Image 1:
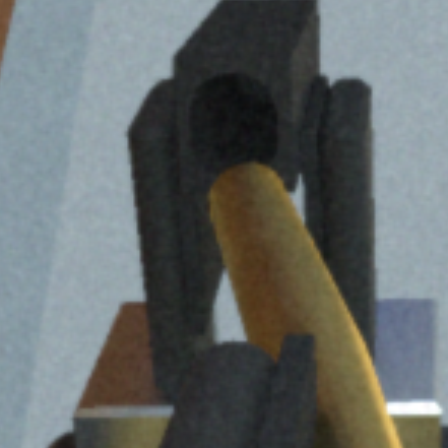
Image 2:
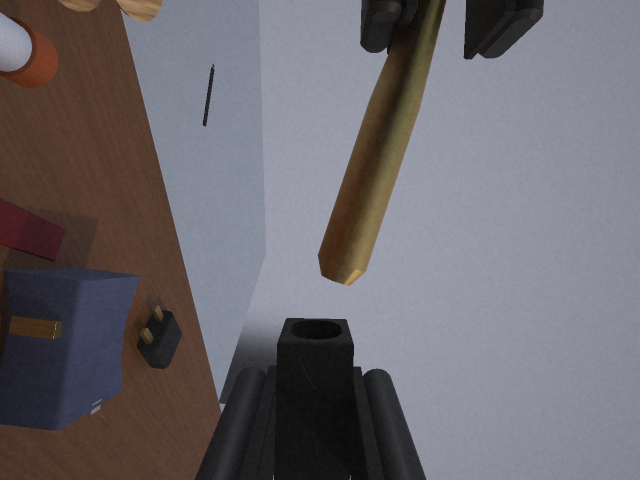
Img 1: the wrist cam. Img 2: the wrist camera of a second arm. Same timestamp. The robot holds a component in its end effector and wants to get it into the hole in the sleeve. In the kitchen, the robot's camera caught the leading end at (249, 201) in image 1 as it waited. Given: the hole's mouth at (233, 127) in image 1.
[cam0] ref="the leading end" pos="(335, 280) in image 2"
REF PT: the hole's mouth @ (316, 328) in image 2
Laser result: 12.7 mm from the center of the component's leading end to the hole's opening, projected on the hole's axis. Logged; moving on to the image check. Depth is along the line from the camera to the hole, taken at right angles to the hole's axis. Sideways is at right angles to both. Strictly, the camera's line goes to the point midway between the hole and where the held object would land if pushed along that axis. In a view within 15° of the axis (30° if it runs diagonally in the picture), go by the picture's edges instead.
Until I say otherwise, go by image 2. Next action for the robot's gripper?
Tilt the component's tail end 17 degrees left and 3 degrees toward the camera, pivoting on its leading end. Roll it 24 degrees clockwise, as seen from its tail end. Move the component 4.1 mm left and 5.4 mm away from the camera. Then slide it straight in.

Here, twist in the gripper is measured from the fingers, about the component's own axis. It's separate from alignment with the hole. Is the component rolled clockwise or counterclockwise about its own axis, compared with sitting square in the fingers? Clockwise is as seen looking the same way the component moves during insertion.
Counterclockwise

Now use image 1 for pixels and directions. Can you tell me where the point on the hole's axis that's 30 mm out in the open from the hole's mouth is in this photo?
(186, 218)

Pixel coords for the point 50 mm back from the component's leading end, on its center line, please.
(328, 399)

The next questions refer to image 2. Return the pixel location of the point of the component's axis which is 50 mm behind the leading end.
(405, 69)

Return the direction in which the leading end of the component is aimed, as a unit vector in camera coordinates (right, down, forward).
[-0.32, 0.95, -0.02]

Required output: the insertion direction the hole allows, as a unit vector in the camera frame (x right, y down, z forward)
[-0.03, 1.00, 0.04]

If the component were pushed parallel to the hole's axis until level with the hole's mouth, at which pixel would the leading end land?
(333, 336)

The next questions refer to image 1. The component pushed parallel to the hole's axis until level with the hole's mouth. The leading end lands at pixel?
(264, 164)

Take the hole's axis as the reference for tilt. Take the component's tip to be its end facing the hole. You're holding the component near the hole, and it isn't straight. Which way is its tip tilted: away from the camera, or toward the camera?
away

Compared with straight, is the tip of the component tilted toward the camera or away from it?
The tip is tilted 10° away from the camera.
